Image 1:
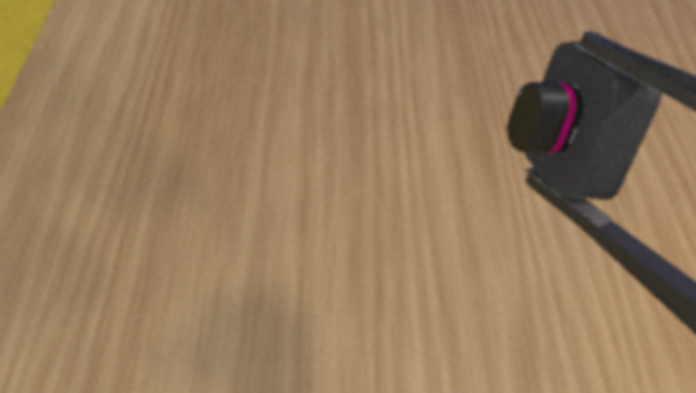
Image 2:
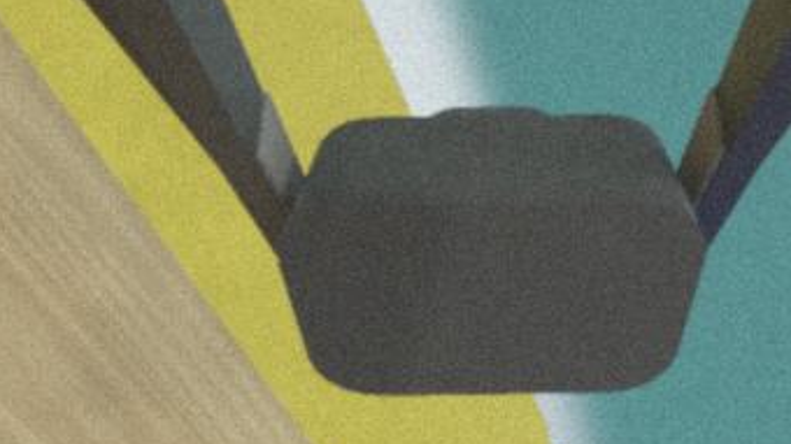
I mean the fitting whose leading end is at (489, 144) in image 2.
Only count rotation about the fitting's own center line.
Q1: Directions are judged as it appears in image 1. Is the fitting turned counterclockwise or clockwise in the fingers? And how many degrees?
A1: 0.0°

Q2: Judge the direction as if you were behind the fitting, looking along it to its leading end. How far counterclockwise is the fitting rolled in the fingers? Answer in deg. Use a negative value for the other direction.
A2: 0.0

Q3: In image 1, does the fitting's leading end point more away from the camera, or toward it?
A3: toward
